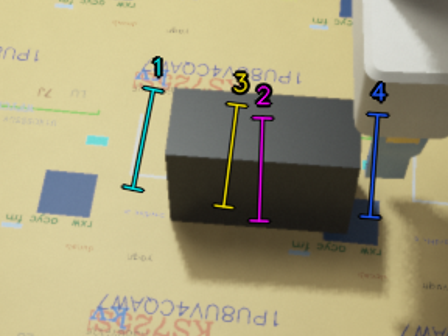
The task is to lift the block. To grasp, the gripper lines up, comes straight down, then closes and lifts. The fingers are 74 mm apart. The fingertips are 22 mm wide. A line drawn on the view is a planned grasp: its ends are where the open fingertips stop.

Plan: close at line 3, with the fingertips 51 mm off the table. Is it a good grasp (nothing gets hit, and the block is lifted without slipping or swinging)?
Yes.
